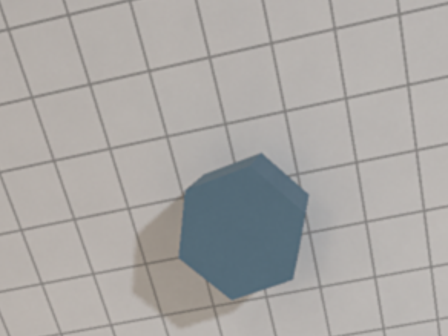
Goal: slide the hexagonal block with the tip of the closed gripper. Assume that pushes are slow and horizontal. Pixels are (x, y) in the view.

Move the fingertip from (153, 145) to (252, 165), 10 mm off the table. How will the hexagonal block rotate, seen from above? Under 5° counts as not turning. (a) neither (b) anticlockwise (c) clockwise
c
